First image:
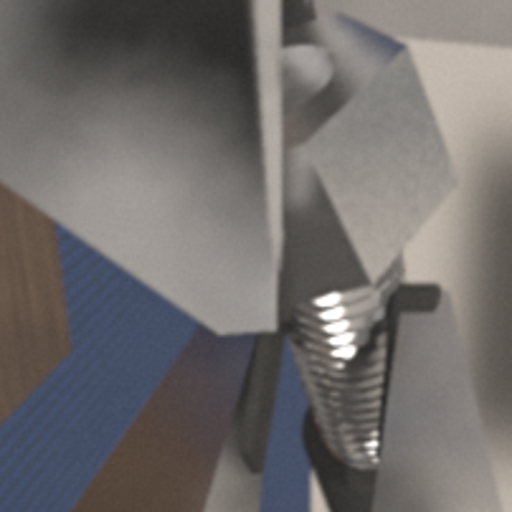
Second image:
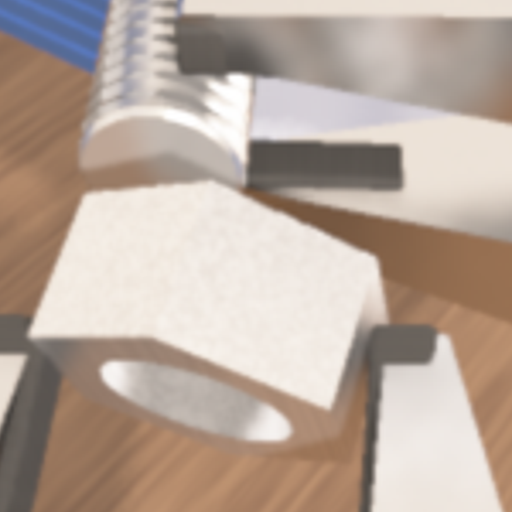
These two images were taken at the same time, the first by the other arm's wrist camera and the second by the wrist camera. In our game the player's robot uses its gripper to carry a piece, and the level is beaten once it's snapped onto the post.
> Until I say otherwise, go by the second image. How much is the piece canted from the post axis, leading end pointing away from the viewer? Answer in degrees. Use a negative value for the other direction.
-19.2
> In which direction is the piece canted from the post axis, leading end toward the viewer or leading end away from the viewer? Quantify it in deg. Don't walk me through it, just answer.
toward, 19.2 deg
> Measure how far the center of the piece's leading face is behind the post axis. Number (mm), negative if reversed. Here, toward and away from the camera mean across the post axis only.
-3.5
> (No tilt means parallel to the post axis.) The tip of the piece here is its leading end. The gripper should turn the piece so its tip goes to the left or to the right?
So the tip goes to the left.
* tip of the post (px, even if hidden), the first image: (328, 234)
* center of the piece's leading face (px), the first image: (310, 224)
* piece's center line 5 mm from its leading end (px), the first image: (292, 188)
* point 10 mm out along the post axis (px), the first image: (315, 182)
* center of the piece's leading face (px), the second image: (246, 263)
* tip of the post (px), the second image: (160, 173)
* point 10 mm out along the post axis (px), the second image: (150, 236)
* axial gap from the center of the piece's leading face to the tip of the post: 14.7 mm
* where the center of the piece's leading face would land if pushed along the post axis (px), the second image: (256, 168)
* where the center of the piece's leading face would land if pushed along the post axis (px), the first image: (330, 299)
